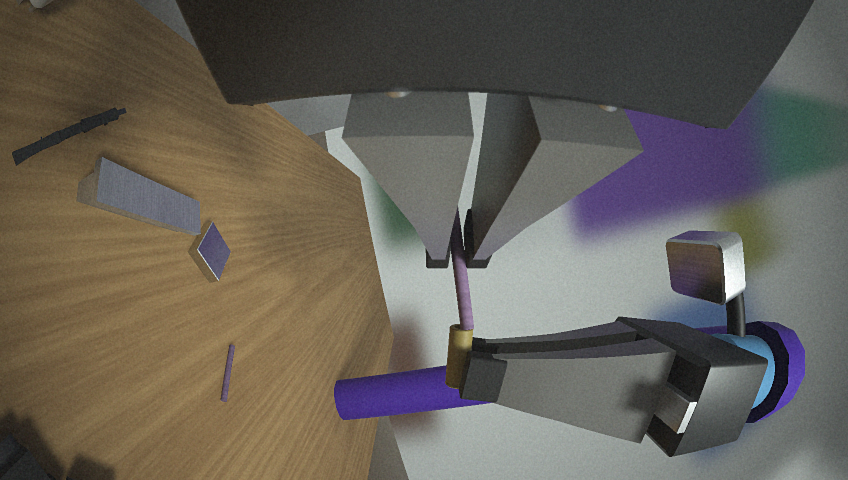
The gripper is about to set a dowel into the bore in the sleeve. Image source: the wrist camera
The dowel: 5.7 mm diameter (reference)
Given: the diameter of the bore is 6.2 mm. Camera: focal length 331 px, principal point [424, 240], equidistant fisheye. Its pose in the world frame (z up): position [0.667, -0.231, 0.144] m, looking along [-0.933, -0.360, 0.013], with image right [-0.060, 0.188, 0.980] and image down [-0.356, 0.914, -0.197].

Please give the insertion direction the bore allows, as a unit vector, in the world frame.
[-0.39, 0.89, -0.25]
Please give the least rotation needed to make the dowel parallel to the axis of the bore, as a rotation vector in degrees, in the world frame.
[-10, -2, 10]
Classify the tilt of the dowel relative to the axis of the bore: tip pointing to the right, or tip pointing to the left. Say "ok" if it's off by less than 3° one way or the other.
Right
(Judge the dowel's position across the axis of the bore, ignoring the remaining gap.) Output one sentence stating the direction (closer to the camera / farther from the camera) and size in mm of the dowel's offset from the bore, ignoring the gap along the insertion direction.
The dowel is 4.7 mm closer to the camera.
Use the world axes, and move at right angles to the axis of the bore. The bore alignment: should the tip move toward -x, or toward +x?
-x
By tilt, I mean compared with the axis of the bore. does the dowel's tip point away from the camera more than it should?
no
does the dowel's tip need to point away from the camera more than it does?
yes
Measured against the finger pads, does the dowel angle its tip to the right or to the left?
Right
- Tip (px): [467, 328]
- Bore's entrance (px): [461, 327]
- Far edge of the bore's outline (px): [461, 325]
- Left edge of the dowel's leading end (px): [460, 329]
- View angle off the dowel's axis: 82°
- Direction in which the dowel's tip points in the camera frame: [0.12, 0.98, -0.14]
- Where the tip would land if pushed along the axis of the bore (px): [467, 330]
